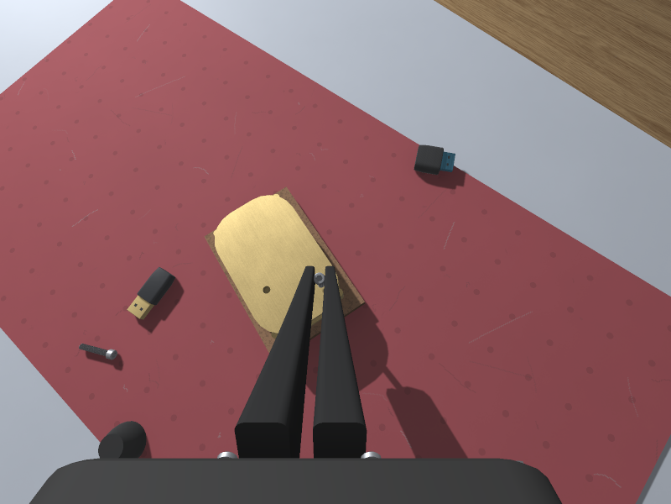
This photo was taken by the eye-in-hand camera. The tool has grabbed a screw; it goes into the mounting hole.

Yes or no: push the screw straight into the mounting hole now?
No. Swing the screw's rear end 4° to the left and 5° toward the top of the picture, pivoting on its leading end. Shift the screw 33.5 mm to the left and 2.2 mm toward the bottom of the picture. Then push it straight in.
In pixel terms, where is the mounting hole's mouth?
(266, 289)
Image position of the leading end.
(321, 284)
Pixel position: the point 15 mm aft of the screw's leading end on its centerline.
(320, 280)
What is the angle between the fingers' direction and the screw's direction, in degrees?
37
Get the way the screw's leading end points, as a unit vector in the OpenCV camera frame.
[0.00, 0.23, 0.97]
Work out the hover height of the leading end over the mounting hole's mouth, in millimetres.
2.1
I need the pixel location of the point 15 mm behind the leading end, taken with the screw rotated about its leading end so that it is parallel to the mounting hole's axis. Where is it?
(318, 278)
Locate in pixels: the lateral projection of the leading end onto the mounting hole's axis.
(265, 289)
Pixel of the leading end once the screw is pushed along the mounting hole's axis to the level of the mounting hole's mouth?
(321, 285)
